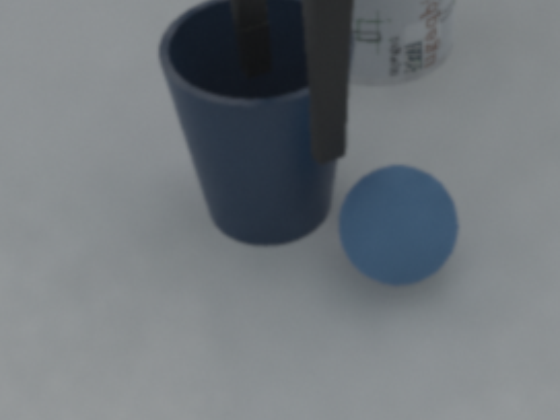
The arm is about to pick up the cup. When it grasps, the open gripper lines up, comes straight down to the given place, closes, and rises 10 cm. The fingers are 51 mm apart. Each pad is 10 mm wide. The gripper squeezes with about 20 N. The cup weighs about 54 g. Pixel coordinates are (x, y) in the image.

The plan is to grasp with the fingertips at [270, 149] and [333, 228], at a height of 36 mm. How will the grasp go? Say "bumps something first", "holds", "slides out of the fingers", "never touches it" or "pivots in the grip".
holds
